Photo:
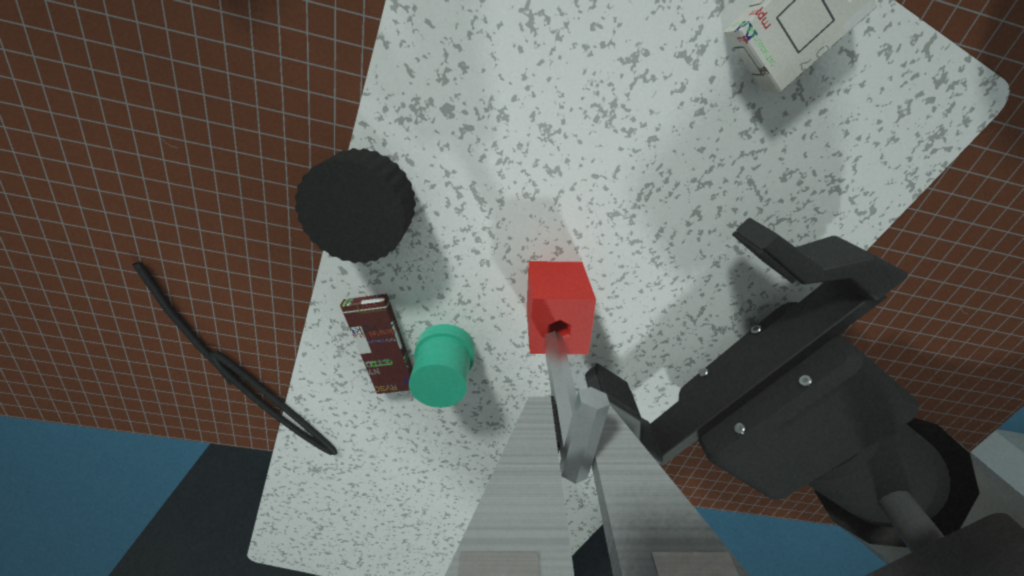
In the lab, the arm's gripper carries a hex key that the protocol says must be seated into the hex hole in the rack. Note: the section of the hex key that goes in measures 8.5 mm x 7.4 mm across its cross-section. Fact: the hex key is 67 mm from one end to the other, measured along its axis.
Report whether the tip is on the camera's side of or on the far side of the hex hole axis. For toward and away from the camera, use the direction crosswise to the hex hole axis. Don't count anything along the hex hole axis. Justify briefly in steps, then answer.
Tip at [553, 339], hex hole at [559, 330]
Gap along the axis ≈ 1.5 mm
Pushed straight in, it lands at [552, 336]
Its miss has a component of 5.1 px away from the camera
Scale that way ≈ 1.93 px/mm
Offset = 5.1 / 1.93 = 2.6 mm
So: far side
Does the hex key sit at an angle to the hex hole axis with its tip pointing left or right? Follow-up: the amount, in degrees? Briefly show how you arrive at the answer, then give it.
Tip at [553, 339]
50 mm back along its center line: [569, 426]
If it were straight, that would be at [568, 435]
The difference has a component of 2.8 px right
At about 3.25 px/mm, that's 2.8 / 3.25 = 0.9 mm
Its rear end leans asin(0.9 / 50) = 1° that way, so its tip points left
So: 1° left
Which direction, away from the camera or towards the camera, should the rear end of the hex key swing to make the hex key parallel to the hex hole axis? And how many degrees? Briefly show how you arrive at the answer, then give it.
If it were straight, the hex key would be seen about 37° from end-on
It's seen about 33° from end-on
Its rear end leans 37 - 33 = 4° towards the camera, so its tip points away from the camera
So: 4° away
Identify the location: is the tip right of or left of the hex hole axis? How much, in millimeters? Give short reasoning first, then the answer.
Tip at [553, 339], hex hole at [559, 330]
Gap along the axis ≈ 1.5 mm
Pushed straight in, it lands at [552, 336]
Its miss has a component of 7.4 px left
Scale that way ≈ 2.39 px/mm
Offset = 7.4 / 2.39 = 3.1 mm
So: 3.1 mm left
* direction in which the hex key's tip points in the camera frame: [-0.01, -0.42, 0.91]
